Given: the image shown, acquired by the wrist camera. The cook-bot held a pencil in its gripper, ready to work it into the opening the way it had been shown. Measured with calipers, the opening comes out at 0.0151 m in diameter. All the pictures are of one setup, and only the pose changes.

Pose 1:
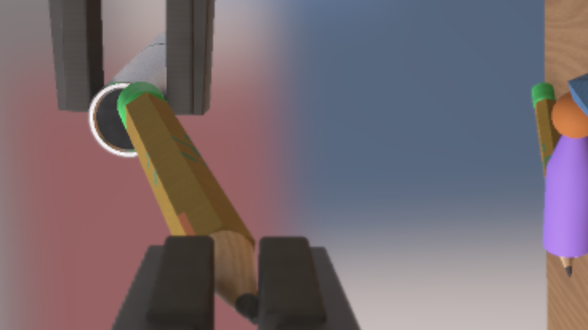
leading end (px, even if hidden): (140, 103)
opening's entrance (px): (125, 120)
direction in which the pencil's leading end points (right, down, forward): [-0.21, -0.42, 0.88]

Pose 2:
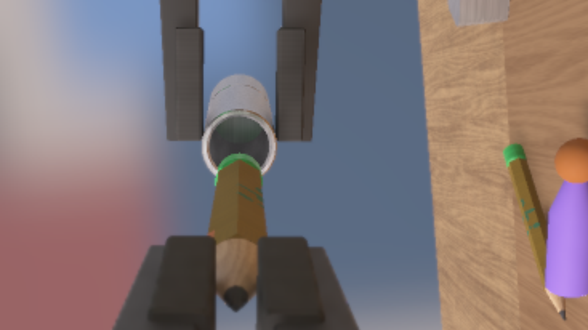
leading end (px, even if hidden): (239, 175)
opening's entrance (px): (239, 147)
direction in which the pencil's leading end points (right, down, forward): [0.02, -0.27, 0.96]

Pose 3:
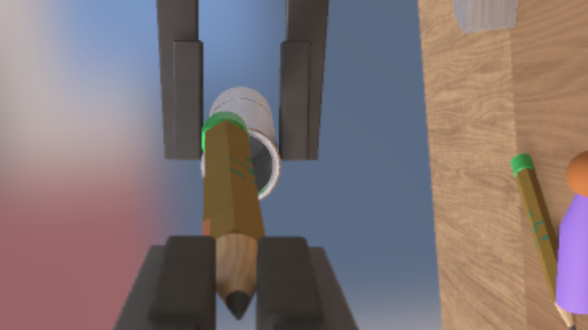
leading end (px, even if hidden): (224, 133)
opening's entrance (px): (241, 166)
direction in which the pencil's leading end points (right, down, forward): [-0.02, -0.37, 0.93]

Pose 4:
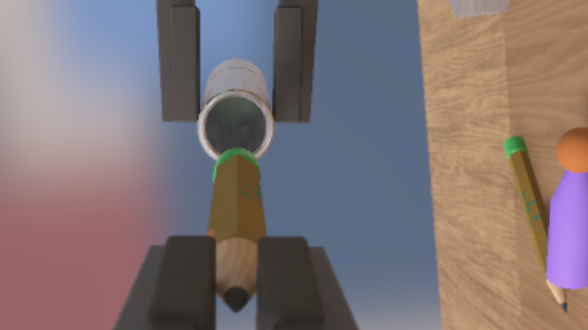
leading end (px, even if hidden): (237, 170)
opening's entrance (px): (235, 128)
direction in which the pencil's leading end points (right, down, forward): [0.01, -0.28, 0.96]

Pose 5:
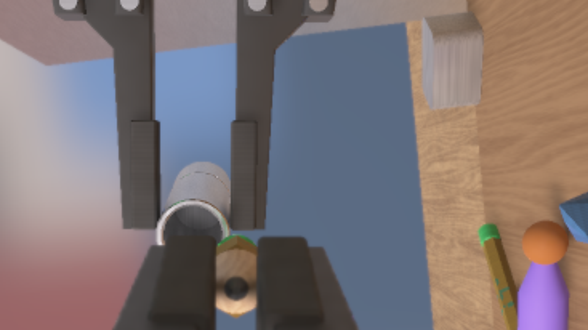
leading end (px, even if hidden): (236, 256)
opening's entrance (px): (192, 235)
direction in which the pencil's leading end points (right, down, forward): [0.01, -0.08, 1.00]

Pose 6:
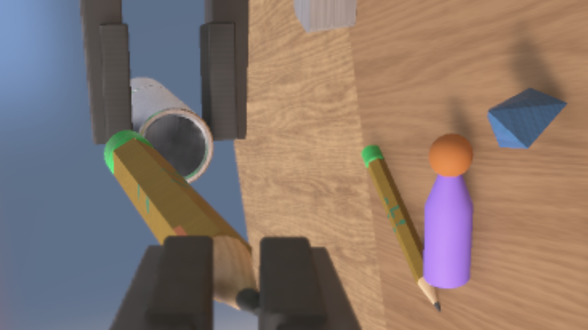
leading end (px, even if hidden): (126, 152)
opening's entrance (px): (174, 148)
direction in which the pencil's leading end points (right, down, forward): [-0.24, -0.32, 0.92]

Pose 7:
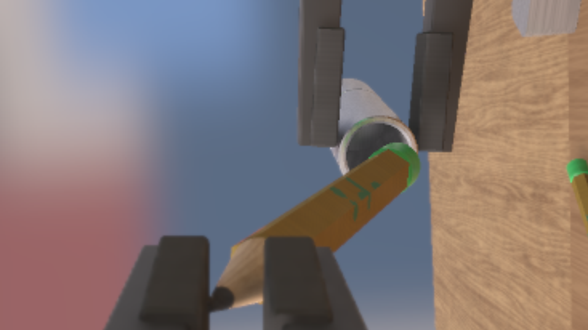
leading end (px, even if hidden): (397, 165)
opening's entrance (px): (378, 155)
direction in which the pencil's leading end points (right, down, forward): [0.37, -0.28, 0.88]

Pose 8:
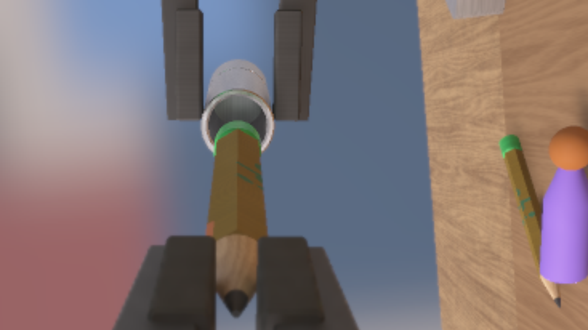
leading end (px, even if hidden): (237, 142)
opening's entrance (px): (237, 126)
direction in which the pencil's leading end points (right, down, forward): [0.01, -0.34, 0.94]
